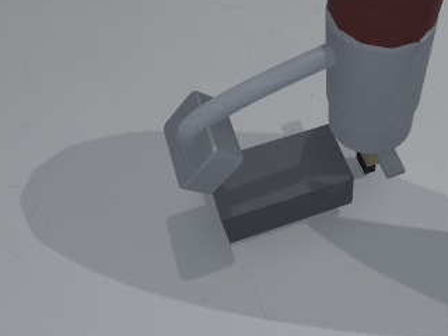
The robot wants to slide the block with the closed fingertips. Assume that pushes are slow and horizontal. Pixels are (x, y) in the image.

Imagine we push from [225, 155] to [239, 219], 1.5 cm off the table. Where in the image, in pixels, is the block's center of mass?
[279, 182]

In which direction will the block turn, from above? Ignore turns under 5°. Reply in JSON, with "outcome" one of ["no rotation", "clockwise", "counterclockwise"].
{"outcome": "counterclockwise"}
